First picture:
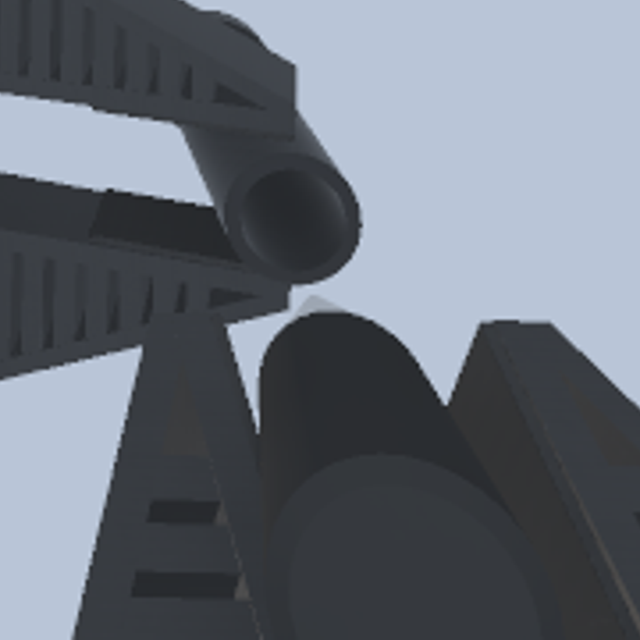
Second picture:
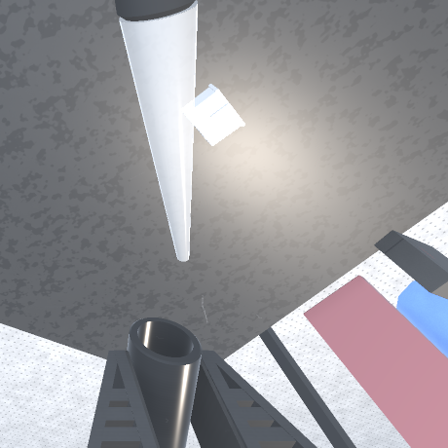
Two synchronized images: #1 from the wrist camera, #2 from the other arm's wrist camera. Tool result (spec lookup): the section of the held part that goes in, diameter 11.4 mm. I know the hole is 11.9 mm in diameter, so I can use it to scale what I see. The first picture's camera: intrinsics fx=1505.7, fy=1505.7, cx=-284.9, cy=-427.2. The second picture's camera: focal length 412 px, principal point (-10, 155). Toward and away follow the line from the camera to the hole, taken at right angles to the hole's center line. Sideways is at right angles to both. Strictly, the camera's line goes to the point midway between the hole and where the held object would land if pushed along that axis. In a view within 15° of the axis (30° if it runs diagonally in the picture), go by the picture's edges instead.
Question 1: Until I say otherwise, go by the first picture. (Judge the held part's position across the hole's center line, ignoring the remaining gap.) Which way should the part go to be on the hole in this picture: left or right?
right
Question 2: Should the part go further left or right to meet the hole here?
right
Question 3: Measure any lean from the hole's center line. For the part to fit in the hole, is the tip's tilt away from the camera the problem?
Yes
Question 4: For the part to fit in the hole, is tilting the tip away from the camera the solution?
No
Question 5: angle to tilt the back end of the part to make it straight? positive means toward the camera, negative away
-20°
